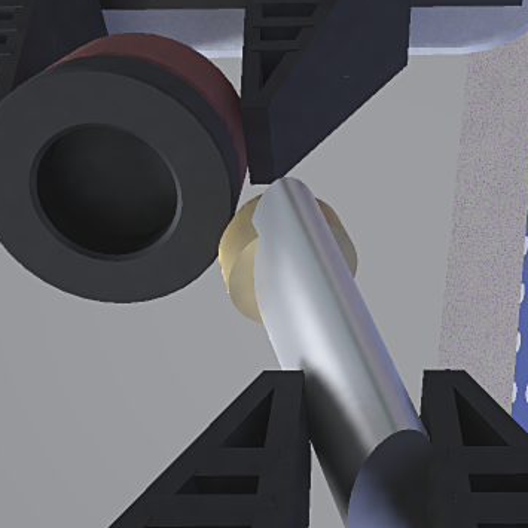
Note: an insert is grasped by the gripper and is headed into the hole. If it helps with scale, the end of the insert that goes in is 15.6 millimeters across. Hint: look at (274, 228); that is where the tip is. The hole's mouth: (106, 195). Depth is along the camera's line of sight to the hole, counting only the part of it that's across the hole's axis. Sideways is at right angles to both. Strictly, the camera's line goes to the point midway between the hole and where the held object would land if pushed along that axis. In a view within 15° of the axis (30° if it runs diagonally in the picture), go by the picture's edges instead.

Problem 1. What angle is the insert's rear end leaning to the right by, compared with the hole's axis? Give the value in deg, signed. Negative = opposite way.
21
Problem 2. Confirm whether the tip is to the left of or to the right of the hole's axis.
right
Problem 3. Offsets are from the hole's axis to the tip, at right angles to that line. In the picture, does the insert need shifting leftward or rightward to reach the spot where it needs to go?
It needs shifting leftward.
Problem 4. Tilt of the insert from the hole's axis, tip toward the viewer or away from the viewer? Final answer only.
toward
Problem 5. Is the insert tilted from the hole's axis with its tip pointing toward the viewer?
yes
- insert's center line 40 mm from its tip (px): (389, 494)
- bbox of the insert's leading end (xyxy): [229, 190, 316, 263]
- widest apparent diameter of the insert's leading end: 89 px
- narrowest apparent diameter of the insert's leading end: 69 px
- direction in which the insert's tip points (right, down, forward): [-0.35, -0.61, 0.71]
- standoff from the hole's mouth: 2 mm
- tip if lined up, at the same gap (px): (101, 201)
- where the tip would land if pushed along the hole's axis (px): (275, 221)
